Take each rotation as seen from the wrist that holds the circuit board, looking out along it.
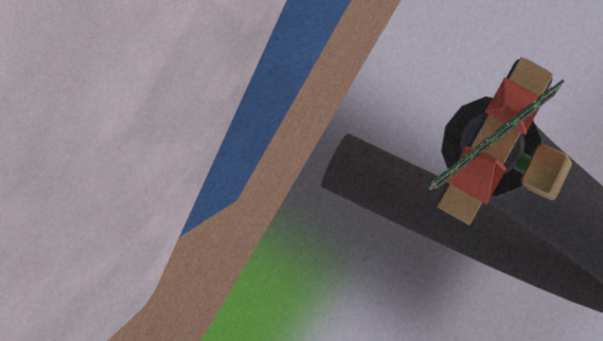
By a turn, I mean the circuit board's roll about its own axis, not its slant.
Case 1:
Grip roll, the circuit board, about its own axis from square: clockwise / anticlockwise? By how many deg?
23° anticlockwise
